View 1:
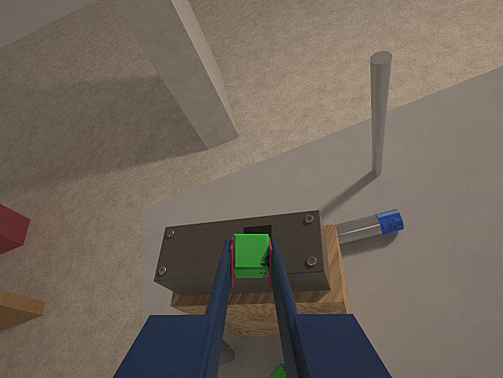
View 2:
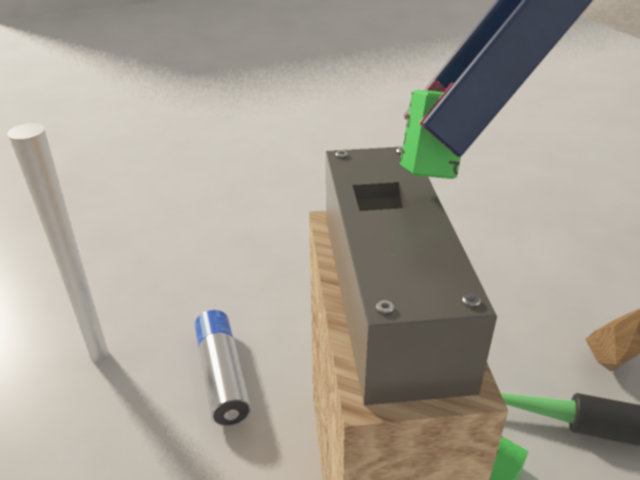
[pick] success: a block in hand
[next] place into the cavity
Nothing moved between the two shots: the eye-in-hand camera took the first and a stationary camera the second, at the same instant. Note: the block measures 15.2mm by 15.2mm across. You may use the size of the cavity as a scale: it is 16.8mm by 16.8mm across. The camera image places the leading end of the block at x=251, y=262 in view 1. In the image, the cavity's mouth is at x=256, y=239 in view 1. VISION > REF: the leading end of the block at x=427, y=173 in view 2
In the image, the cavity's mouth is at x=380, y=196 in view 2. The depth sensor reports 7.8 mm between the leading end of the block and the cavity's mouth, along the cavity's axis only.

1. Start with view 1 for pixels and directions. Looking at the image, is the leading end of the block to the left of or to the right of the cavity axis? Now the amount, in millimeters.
left, 0.6 mm
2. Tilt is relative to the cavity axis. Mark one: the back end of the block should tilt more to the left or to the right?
left
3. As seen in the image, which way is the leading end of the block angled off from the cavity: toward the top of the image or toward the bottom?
top
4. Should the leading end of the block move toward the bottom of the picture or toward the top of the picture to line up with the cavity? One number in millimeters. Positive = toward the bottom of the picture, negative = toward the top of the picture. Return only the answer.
-15.7
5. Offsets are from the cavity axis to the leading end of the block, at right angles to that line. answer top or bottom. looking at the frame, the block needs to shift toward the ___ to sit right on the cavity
top
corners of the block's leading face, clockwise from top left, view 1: x=238, y=249, x=264, y=249, x=264, y=276, x=237, y=276
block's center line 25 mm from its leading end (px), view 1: x=251, y=251
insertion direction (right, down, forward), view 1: [0.31, 0.53, 0.79]
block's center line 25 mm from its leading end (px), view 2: x=440, y=97
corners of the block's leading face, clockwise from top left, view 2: x=402, y=167, x=439, y=171, x=452, y=179, x=414, y=175
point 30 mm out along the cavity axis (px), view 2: x=385, y=114
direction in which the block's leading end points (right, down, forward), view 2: [-0.12, 0.95, 0.30]
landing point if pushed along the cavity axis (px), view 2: x=424, y=192
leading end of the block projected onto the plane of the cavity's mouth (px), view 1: x=255, y=267
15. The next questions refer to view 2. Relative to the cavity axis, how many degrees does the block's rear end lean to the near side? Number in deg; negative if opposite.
-20
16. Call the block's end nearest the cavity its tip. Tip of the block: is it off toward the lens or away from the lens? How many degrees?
Toward the lens, 20°
